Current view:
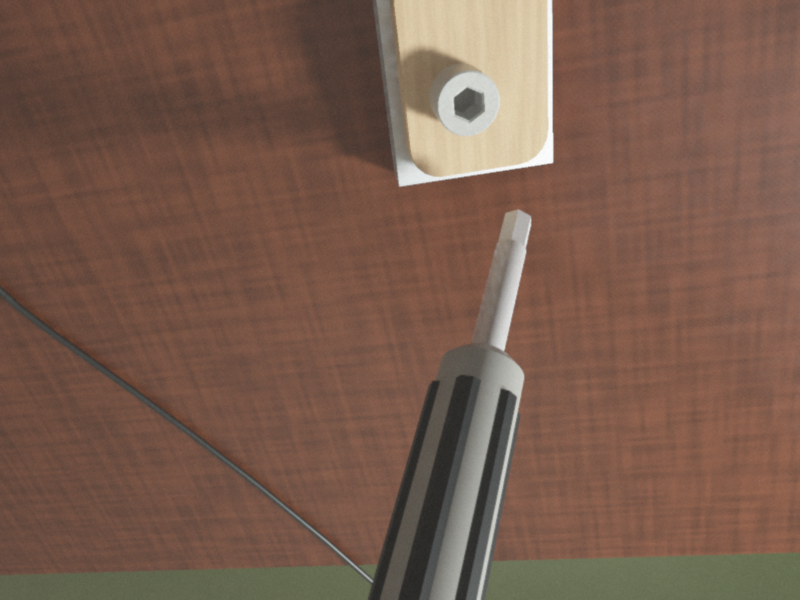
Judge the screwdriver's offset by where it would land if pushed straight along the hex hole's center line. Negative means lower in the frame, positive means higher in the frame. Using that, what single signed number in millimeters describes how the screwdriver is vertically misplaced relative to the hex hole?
-25.3 mm

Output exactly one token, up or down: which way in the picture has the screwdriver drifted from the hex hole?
down

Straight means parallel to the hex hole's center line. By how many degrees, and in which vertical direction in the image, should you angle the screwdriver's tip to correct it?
25° down

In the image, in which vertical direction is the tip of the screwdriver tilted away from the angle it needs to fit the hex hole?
Up

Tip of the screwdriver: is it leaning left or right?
Right.

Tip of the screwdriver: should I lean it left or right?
Left.

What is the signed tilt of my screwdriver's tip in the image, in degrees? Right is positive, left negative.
23°

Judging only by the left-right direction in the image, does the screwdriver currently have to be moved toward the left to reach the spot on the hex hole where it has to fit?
Yes

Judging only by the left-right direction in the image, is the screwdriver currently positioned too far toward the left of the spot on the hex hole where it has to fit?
No

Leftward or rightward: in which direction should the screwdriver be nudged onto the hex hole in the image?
Leftward
